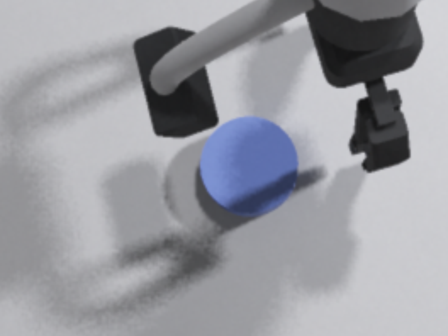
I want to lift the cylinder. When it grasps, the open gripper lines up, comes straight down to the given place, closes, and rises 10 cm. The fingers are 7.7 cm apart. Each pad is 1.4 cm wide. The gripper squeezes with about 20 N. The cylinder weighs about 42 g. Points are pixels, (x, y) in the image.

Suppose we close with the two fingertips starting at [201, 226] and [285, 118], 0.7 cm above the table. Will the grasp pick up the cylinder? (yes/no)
yes
